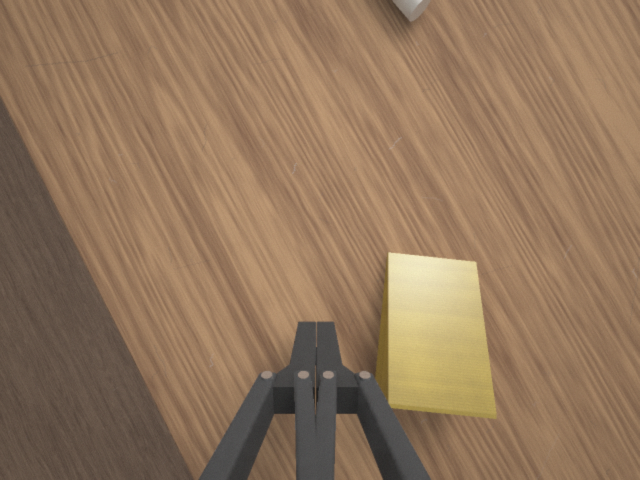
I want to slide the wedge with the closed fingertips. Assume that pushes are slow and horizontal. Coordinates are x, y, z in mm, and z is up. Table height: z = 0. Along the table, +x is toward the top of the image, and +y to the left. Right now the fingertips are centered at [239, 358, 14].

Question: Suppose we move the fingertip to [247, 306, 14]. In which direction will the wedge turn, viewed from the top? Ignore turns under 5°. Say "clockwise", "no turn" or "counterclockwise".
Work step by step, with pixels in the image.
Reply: The push goes from [316, 332] to [409, 317].
In the image, it goes mostly right.
The center of mass is at [430, 343].
The push's line passes above the center of mass.
Pushing right, above the center of mass, turns it clockwise.
Answer: clockwise
